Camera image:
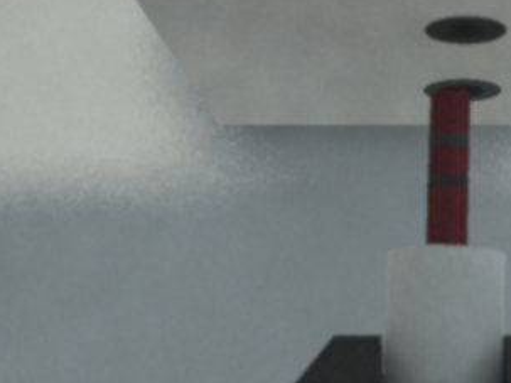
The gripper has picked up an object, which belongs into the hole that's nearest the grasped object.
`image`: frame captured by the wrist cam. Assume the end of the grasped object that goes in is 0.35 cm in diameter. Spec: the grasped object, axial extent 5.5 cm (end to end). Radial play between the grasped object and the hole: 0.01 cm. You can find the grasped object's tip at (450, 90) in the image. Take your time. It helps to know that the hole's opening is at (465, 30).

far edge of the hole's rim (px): (465, 37)
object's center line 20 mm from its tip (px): (444, 328)
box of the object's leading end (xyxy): [436, 86, 464, 94]
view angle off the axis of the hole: 70 degrees
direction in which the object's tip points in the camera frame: [0.03, -0.95, 0.30]
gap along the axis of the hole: 5.0 mm
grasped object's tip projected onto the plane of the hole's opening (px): (450, 35)
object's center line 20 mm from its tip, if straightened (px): (451, 327)
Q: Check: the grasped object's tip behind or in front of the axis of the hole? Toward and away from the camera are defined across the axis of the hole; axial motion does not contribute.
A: behind
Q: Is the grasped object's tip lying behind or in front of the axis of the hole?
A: behind
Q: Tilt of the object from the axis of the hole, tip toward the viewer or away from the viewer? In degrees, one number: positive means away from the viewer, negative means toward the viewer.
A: -1
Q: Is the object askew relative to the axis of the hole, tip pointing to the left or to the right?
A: right
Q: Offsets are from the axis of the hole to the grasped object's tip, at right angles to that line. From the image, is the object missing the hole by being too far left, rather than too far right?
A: Yes
